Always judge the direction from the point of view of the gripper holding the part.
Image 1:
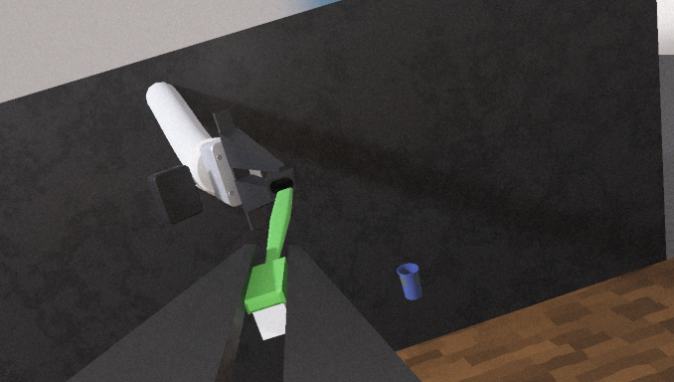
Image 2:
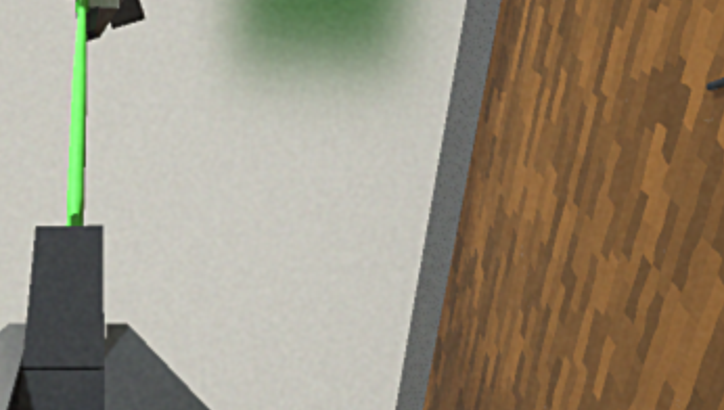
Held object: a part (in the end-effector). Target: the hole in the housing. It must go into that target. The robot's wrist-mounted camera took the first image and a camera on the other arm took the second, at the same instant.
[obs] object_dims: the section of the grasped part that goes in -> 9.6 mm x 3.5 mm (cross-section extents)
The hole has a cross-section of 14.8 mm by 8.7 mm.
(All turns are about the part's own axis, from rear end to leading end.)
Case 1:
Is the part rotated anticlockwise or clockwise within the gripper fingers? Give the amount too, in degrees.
21° anticlockwise
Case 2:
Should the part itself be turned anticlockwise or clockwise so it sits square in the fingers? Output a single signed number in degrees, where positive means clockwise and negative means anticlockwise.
21
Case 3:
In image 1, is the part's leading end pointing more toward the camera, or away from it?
Away
